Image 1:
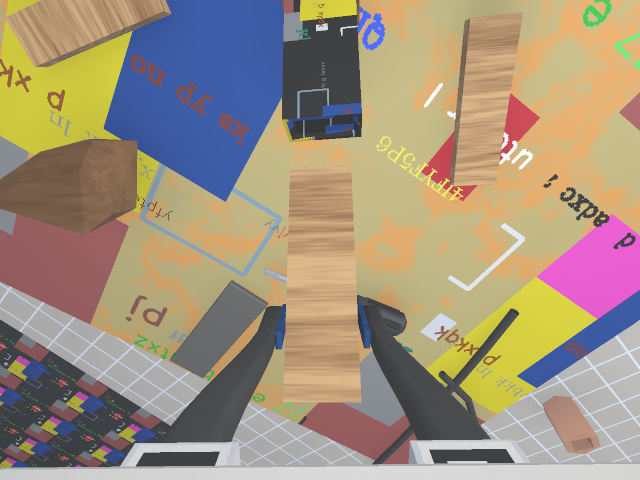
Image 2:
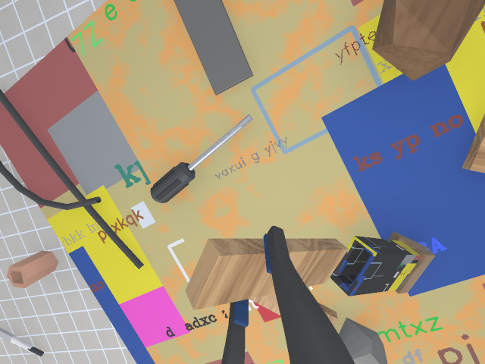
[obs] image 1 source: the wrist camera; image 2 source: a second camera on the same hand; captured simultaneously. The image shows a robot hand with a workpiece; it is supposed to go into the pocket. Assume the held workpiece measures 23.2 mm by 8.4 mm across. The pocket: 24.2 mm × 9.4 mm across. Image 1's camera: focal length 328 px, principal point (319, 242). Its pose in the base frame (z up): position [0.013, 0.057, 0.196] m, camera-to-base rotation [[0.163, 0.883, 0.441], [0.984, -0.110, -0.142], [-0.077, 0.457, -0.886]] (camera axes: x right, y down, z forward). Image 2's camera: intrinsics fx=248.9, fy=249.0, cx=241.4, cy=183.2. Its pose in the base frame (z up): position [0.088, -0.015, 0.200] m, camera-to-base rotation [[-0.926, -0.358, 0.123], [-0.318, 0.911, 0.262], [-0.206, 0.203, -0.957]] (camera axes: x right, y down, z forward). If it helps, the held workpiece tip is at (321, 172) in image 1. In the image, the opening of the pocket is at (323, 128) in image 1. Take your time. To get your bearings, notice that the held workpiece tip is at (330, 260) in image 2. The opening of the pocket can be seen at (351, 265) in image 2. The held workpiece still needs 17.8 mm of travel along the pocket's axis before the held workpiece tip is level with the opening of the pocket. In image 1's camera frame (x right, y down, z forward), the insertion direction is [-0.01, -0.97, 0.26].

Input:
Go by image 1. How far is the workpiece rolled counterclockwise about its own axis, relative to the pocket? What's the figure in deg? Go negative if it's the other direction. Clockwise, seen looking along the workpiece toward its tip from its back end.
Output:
-1.4

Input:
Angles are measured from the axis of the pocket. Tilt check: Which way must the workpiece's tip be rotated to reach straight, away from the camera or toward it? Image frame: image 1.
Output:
The tip must be rotated 5.1° toward the camera.

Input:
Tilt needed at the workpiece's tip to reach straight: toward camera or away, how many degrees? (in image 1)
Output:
Toward, 5.1°

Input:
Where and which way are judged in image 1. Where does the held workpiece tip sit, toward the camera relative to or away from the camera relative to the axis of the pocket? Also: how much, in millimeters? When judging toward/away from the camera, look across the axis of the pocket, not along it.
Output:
Away, 2.4 mm

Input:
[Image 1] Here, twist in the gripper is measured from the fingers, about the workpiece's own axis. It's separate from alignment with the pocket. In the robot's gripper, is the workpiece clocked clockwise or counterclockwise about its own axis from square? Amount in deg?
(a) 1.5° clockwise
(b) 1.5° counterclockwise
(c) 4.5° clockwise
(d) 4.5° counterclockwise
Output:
d
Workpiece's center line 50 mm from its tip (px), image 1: (322, 299)
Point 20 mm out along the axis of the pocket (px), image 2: (330, 265)
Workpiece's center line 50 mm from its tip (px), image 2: (265, 267)
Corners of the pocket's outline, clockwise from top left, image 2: (355, 243), (369, 254), (347, 288), (334, 276)
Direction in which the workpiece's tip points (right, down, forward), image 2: [0.76, 0.14, 0.63]
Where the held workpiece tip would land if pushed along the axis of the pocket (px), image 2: (349, 261)
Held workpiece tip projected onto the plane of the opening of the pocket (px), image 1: (320, 132)

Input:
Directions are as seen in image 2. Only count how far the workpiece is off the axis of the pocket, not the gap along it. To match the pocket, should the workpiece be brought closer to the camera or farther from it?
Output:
Closer

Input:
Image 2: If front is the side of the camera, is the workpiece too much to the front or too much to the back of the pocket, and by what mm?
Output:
Too much to the back, 0.9 mm.
